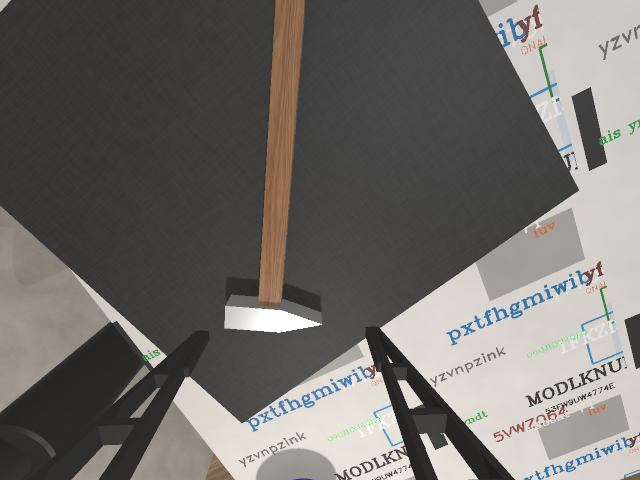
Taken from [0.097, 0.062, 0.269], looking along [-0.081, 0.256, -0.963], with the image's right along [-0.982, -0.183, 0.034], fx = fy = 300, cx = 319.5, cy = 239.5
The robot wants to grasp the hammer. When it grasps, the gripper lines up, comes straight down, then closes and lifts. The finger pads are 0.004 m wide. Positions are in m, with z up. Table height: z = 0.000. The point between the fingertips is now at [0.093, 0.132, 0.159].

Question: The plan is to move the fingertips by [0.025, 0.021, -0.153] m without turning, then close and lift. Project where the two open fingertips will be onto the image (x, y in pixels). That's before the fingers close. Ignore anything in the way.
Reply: [233, 254] and [303, 253]

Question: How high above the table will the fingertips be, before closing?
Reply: 0.006 m

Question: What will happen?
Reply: It's held firmly, and lifts cleanly.

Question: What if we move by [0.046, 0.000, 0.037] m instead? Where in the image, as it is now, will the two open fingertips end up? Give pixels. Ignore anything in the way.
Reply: [0, 388] and [232, 381]

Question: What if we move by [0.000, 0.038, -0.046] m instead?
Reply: [228, 346] and [337, 343]

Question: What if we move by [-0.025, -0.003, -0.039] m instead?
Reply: [280, 294] and [397, 292]

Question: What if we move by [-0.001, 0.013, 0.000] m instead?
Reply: [208, 361] and [360, 356]

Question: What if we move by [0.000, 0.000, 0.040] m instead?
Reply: [164, 416] and [389, 409]

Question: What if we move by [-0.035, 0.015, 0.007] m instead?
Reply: [286, 387] and [440, 383]

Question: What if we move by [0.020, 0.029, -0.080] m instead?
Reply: [213, 300] and [307, 298]
